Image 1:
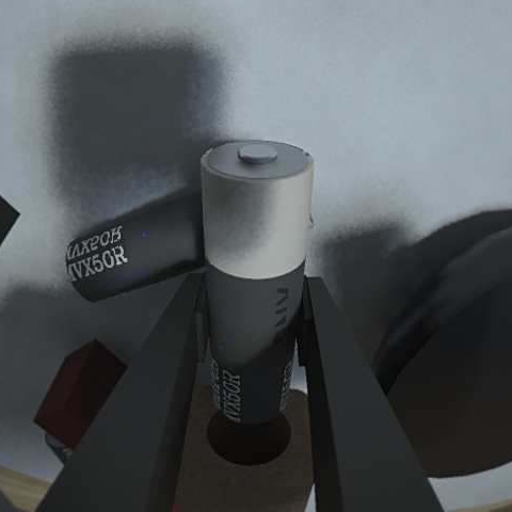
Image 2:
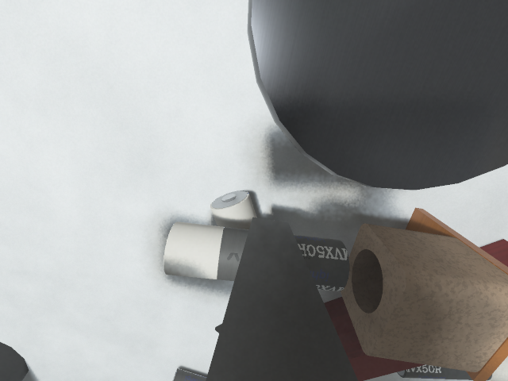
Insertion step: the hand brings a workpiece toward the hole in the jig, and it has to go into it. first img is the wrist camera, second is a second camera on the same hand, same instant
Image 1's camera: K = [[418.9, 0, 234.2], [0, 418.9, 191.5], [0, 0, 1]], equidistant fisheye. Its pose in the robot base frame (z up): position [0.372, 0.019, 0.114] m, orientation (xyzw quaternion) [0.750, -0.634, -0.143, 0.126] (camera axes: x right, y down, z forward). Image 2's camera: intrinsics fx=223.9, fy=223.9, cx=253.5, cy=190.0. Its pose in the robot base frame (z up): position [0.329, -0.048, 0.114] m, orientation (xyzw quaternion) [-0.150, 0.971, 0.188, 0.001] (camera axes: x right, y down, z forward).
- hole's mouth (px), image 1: (249, 431)
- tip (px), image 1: (250, 394)
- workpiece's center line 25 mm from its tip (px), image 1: (252, 333)
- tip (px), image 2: (337, 264)
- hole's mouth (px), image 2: (365, 279)
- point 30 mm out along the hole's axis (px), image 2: (291, 268)
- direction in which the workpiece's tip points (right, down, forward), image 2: [0.99, 0.12, 0.07]
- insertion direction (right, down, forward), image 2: [0.99, 0.15, 0.00]
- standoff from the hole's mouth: 9.1 mm
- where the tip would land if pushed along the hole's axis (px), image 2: (358, 267)
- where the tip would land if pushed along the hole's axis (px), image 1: (249, 413)

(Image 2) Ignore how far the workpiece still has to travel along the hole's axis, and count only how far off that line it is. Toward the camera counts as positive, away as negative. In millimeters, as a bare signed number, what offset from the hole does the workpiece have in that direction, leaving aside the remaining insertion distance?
-5.4

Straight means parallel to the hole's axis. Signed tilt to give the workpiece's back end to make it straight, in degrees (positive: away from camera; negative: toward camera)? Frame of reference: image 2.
+3°

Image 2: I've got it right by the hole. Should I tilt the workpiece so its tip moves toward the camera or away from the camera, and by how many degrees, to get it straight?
Tip toward the camera, 3°
